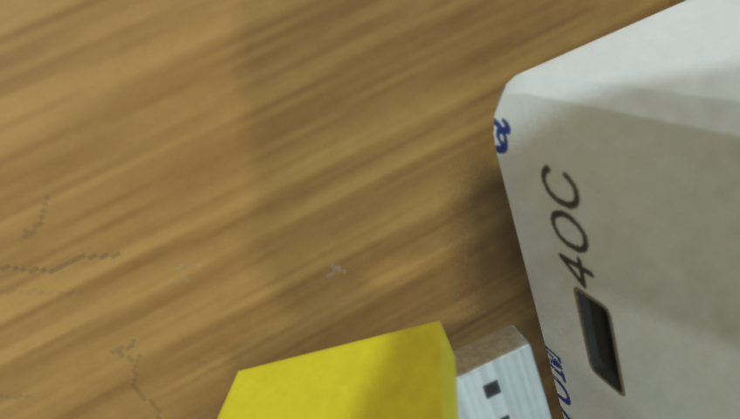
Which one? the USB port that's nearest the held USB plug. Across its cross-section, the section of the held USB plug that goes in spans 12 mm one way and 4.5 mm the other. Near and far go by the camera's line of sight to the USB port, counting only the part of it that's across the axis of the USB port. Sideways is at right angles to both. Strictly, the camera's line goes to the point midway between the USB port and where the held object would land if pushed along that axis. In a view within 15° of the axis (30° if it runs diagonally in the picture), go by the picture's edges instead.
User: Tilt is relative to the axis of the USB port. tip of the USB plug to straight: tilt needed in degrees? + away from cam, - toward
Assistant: +3°
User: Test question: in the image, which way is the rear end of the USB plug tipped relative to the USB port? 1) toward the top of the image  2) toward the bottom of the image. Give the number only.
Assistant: 1
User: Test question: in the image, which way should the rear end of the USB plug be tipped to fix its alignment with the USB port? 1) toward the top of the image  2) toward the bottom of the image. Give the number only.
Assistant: 2
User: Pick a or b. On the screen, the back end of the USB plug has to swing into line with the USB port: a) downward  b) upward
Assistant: a
